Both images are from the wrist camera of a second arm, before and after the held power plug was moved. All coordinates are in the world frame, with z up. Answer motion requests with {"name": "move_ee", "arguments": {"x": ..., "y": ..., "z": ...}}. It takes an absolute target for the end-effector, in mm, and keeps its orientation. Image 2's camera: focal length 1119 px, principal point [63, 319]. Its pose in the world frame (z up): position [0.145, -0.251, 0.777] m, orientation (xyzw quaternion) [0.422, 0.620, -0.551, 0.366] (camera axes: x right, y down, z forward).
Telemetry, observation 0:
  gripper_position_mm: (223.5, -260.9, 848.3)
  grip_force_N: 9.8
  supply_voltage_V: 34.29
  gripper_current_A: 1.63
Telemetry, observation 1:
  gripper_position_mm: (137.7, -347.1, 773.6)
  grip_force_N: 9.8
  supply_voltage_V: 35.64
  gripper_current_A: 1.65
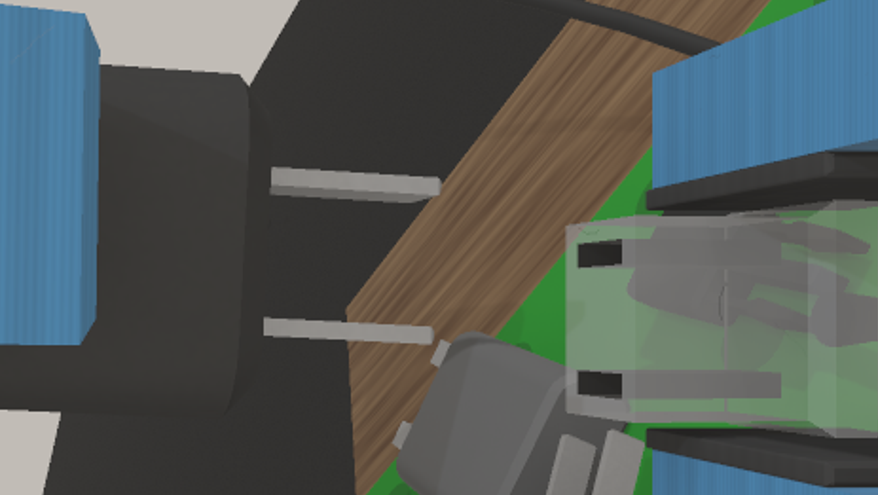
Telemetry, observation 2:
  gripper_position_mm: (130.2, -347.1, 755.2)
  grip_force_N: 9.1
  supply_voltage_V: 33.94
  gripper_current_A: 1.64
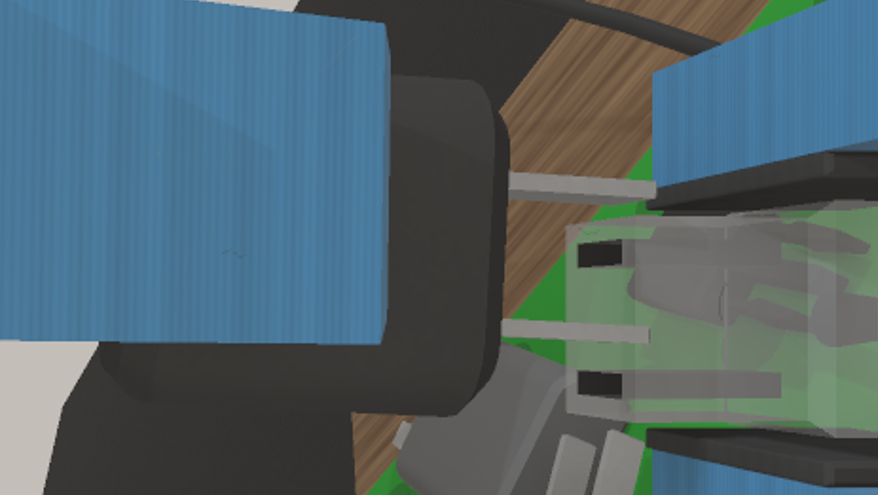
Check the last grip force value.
9.1 N

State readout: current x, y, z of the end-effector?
(130.2, -347.1, 755.2)

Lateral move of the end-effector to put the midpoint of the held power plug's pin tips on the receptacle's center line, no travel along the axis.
{"name": "move_ee", "arguments": {"x": 135.0, "y": -354.8, "z": 753.2}}
